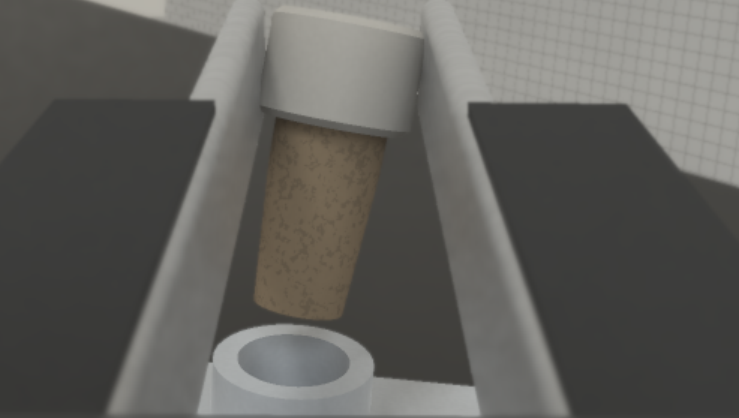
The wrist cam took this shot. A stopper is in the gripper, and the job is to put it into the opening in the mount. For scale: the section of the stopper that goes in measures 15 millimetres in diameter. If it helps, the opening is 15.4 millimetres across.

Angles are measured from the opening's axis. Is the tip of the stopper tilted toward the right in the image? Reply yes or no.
no

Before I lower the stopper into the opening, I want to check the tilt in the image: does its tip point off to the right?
No

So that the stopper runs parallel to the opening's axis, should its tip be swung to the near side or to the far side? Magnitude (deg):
Far side, 10°

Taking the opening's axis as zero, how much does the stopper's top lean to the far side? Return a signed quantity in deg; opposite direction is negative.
10

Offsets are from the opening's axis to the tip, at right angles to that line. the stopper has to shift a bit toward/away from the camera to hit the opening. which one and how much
away, 1.0 mm

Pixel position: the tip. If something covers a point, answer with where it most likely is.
x=298, y=306

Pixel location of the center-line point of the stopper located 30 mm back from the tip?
x=339, y=85

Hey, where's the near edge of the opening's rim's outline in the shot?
x=291, y=386

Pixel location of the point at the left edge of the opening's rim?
x=237, y=355

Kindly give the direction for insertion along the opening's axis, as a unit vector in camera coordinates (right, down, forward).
[-0.08, 0.98, 0.18]

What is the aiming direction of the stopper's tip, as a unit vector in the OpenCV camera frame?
[-0.18, 0.98, 0.00]

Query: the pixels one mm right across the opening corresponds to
7.4

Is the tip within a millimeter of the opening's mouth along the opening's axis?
No

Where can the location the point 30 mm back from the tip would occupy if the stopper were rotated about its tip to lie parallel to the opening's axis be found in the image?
x=314, y=87

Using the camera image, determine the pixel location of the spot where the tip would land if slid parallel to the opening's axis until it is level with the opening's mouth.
x=293, y=362
